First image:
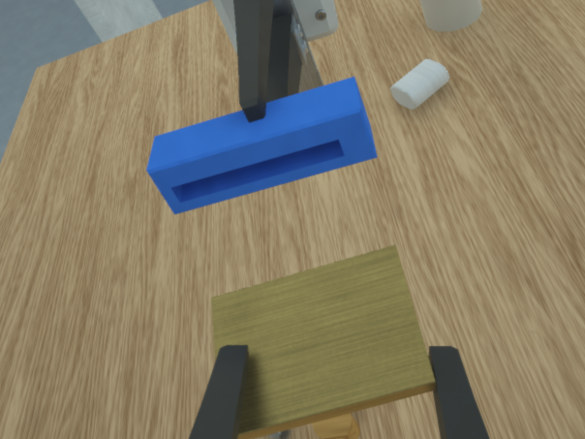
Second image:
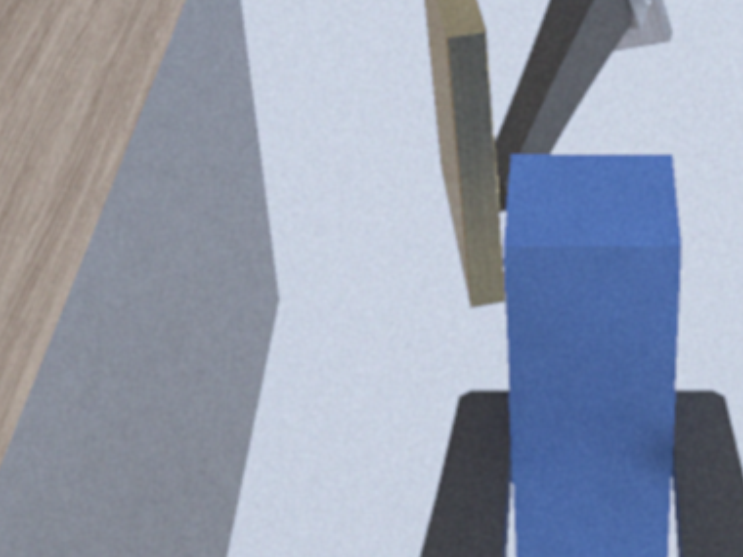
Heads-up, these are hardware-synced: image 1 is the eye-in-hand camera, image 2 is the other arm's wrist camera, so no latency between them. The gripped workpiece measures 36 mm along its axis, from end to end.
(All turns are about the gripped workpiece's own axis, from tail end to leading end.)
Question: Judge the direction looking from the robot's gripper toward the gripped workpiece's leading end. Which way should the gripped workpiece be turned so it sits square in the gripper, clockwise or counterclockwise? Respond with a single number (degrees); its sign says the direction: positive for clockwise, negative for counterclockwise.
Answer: 13
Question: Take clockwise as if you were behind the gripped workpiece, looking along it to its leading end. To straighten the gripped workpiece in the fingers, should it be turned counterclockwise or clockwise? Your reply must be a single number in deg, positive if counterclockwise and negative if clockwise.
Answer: -13
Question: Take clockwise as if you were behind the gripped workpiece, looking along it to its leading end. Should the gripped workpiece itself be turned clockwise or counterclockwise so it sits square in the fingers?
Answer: clockwise
